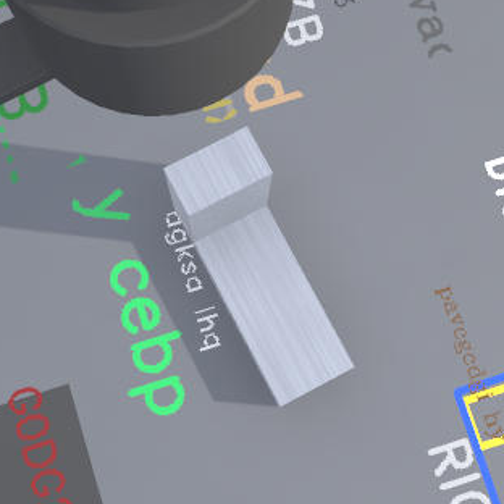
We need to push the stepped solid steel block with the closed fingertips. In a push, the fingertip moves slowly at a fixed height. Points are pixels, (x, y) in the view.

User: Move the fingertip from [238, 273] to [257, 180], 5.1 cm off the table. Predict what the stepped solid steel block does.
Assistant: It slides along with almost no turn.
